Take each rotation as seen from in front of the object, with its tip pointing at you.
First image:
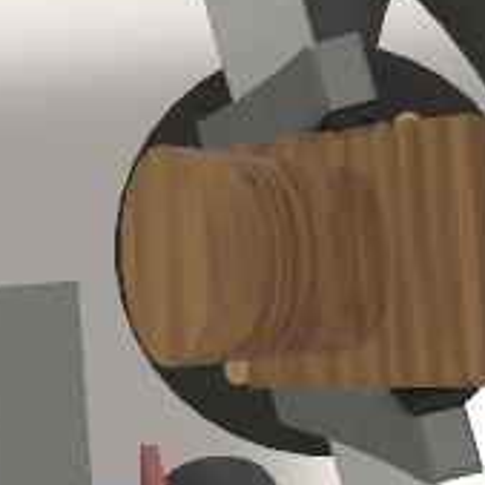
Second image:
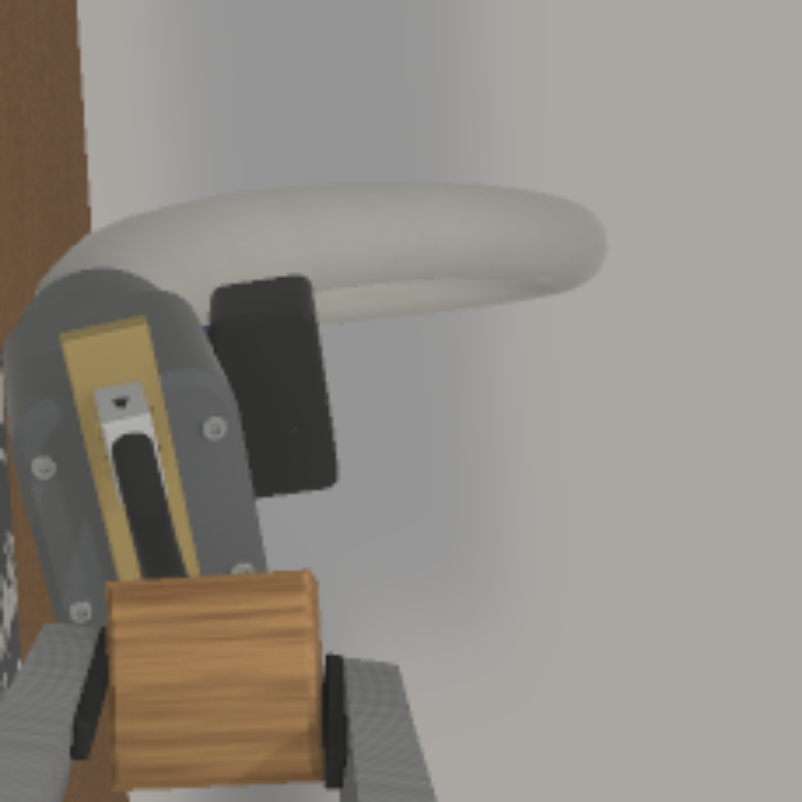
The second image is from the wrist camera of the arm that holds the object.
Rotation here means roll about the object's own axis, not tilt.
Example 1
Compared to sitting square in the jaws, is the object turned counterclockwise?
No
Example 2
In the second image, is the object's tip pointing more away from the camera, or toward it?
Away
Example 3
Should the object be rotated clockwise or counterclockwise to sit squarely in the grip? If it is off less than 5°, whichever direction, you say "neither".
Counterclockwise
